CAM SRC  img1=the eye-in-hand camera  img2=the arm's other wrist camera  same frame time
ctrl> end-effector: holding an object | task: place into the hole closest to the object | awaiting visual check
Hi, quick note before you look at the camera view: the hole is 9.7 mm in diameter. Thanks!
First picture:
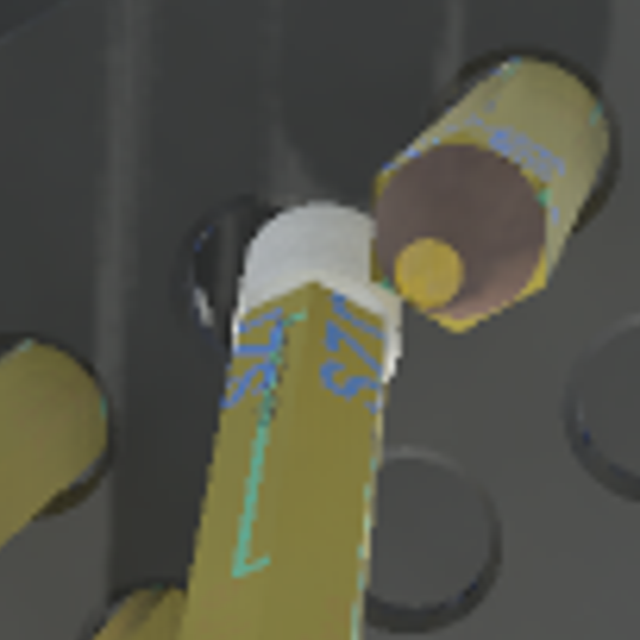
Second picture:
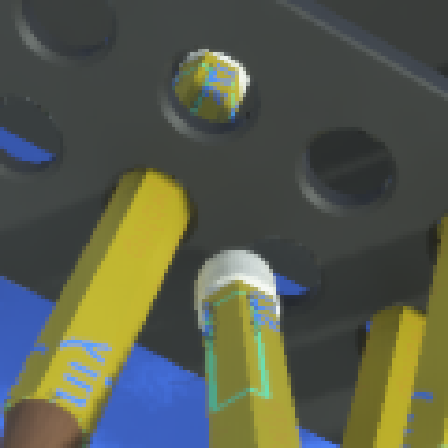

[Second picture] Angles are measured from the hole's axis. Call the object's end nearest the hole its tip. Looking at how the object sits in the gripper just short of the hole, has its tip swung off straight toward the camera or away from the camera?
Its tip has swung 18° away from the camera.
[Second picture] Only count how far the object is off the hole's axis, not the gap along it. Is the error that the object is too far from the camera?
No
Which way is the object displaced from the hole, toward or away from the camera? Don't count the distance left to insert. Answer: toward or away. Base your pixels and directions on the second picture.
toward
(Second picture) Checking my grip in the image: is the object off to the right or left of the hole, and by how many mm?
Left, 5 mm
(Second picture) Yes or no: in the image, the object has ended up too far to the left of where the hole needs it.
Yes
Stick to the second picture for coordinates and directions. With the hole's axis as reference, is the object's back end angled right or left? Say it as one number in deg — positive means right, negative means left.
10
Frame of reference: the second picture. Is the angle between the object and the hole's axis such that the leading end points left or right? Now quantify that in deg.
left, 10°
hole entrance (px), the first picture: (266, 291)
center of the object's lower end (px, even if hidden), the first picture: (325, 268)
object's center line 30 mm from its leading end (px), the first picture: (282, 569)
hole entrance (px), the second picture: (278, 278)
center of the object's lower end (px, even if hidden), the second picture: (235, 283)
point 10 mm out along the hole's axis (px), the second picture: (261, 330)
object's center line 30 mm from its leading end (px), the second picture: (248, 404)
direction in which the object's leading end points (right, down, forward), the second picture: [-0.08, -0.48, 0.87]
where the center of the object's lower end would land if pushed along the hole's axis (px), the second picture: (244, 258)
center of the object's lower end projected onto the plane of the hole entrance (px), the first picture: (337, 256)
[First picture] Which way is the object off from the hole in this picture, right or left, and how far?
Right, 4 mm
